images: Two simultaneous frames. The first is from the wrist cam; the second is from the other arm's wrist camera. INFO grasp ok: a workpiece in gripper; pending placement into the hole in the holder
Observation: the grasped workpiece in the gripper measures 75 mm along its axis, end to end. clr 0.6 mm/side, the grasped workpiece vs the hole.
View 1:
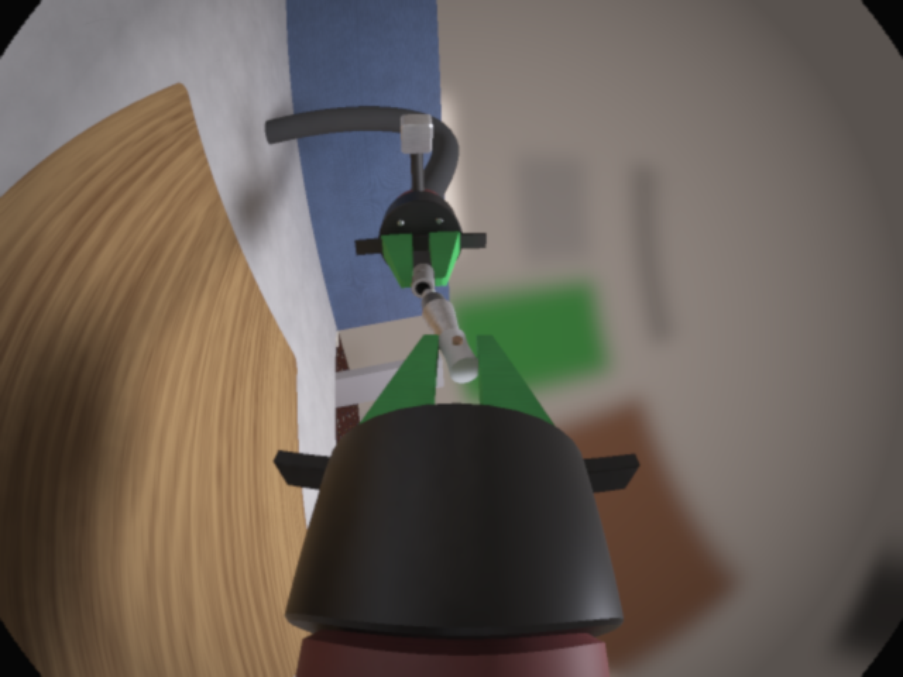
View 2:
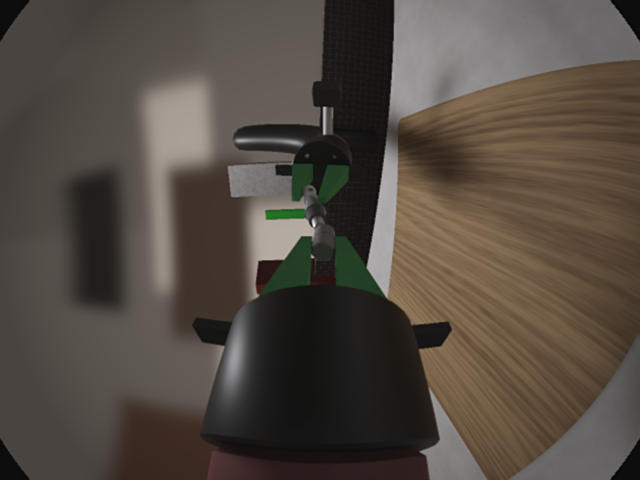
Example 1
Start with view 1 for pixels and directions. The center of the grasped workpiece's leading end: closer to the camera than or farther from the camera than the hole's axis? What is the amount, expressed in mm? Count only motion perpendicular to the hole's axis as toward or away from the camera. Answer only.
0.0 mm
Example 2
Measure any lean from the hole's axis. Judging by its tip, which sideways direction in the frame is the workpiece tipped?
Left
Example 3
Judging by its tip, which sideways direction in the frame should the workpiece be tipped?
Right
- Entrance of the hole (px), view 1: (422, 288)
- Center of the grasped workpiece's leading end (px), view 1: (429, 295)
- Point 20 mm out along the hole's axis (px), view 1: (422, 303)
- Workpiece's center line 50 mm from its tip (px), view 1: (450, 339)
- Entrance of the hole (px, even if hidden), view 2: (324, 233)
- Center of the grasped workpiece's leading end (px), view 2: (319, 227)
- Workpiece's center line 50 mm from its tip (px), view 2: (311, 201)
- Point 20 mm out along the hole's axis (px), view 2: (325, 220)
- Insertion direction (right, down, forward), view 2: [-0.06, 0.54, -0.84]
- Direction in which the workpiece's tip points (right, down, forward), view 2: [0.15, 0.54, -0.83]
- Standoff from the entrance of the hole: 8.8 mm
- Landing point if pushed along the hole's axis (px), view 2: (318, 233)
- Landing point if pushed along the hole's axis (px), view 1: (429, 288)
